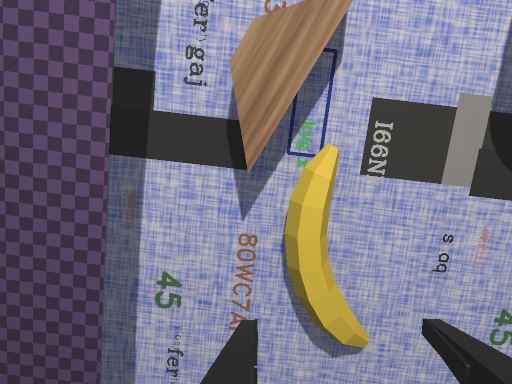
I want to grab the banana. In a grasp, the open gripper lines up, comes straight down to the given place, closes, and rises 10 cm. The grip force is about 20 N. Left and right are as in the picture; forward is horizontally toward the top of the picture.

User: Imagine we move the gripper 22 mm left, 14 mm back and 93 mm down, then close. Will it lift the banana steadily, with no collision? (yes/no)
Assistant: no

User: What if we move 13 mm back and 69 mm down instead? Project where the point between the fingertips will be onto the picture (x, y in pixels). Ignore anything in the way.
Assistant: (309, 280)

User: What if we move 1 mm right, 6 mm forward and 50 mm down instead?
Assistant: (317, 260)
